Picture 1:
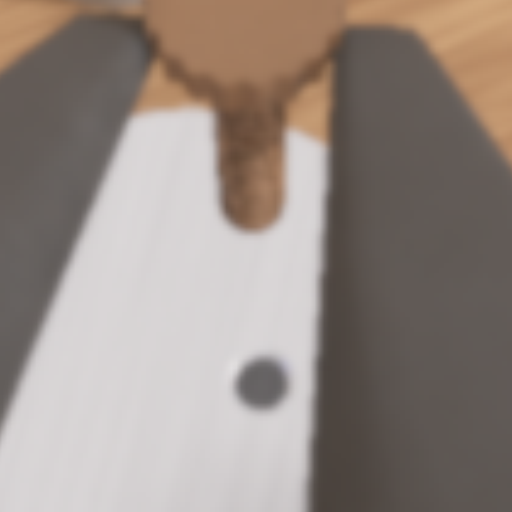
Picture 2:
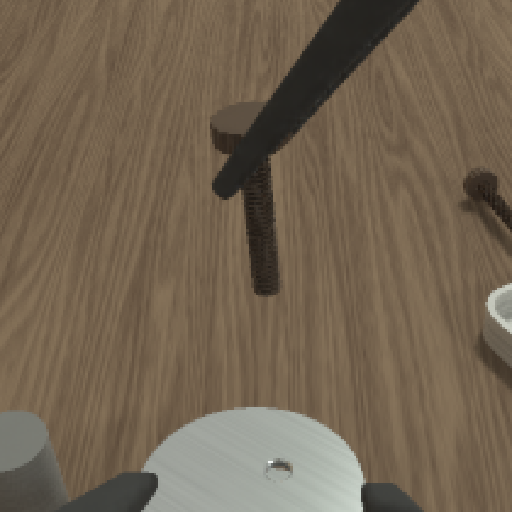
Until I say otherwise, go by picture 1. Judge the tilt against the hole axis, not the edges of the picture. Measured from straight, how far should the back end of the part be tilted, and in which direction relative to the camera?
2°, toward the camera
